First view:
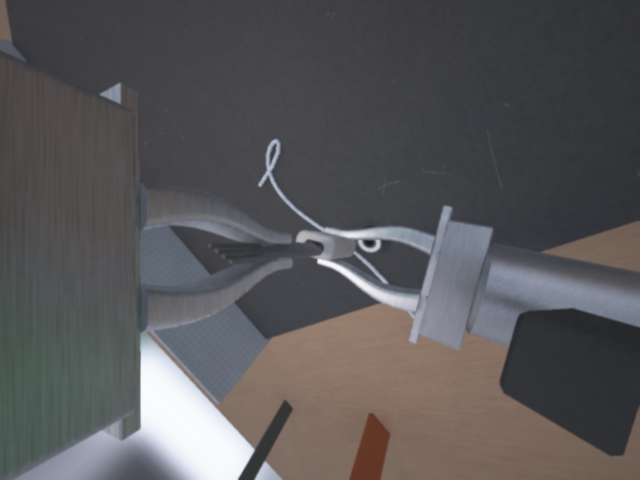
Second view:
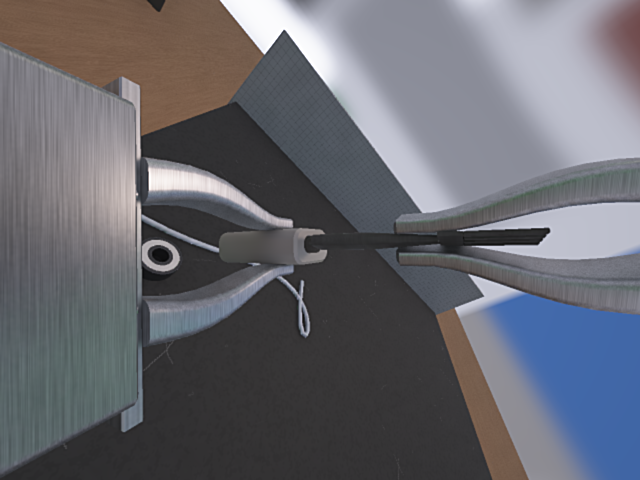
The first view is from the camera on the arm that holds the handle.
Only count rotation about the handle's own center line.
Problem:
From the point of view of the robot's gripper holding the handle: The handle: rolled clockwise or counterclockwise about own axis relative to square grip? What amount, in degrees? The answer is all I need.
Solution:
31 degrees clockwise
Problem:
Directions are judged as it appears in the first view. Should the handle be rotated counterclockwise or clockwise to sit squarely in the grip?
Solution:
Counterclockwise
